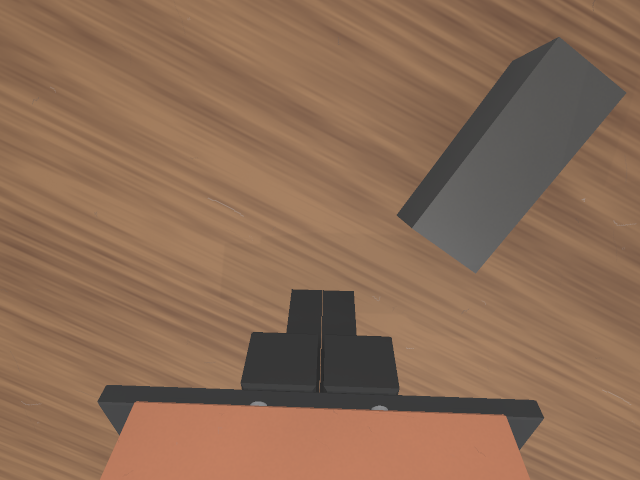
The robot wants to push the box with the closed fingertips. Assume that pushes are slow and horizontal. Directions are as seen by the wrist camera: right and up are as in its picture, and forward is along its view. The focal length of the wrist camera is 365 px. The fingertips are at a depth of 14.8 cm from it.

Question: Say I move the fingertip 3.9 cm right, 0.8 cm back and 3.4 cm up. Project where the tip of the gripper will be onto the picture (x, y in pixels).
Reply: (424, 219)

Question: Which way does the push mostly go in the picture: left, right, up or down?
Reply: right

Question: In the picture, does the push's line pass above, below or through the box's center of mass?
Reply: Through it

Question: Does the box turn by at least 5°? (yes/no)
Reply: no
